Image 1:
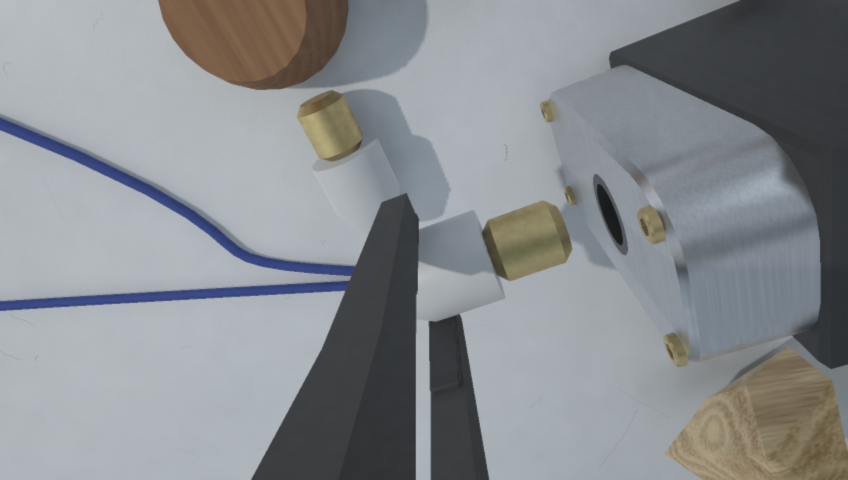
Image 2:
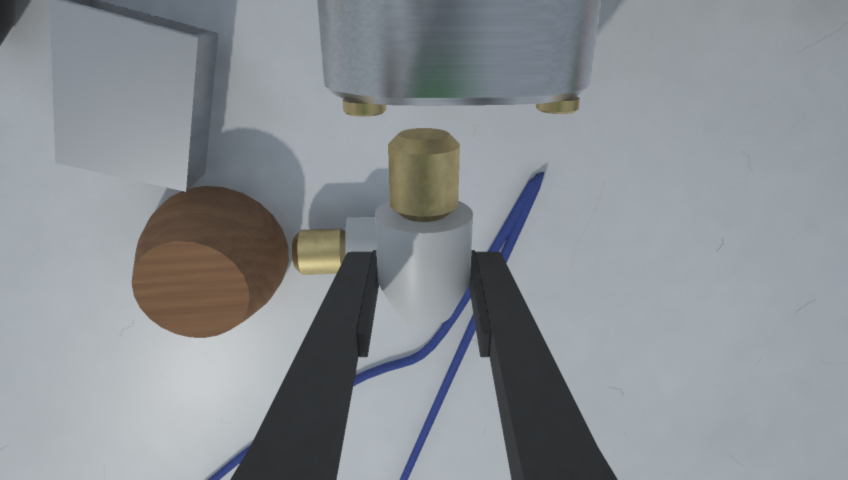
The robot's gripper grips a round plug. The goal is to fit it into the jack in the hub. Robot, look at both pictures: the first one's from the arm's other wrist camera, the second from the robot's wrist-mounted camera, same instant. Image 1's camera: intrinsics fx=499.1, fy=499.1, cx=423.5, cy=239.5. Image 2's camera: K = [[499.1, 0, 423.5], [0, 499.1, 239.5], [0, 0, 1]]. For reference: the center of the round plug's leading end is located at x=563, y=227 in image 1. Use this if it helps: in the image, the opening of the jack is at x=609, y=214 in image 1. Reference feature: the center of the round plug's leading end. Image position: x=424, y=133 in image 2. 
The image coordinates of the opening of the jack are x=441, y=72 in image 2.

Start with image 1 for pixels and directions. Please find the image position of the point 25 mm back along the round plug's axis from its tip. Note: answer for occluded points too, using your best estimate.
x=433, y=273
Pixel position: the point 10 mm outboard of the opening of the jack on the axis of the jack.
x=557, y=232
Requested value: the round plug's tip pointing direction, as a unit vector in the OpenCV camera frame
[0.93, -0.33, -0.16]
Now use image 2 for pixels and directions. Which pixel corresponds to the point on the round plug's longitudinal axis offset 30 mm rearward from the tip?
x=424, y=290
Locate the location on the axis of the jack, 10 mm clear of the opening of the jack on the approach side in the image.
x=440, y=132
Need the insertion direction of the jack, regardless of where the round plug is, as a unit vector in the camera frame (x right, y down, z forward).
[0.00, -0.90, -0.43]
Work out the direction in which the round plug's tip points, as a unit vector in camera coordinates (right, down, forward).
[0.00, -0.90, -0.43]
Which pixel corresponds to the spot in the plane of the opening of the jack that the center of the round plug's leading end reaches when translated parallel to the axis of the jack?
x=424, y=75
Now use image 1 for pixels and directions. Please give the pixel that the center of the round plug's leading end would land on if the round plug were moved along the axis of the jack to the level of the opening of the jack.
x=614, y=210
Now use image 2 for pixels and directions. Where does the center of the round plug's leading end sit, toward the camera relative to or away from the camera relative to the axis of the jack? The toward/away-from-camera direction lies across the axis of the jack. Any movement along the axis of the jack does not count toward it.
toward
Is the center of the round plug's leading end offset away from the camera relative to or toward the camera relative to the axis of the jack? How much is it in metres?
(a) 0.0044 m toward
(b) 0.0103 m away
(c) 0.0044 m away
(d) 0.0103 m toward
a
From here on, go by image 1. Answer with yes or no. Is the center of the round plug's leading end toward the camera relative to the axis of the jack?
yes
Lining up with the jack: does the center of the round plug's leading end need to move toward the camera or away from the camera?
away
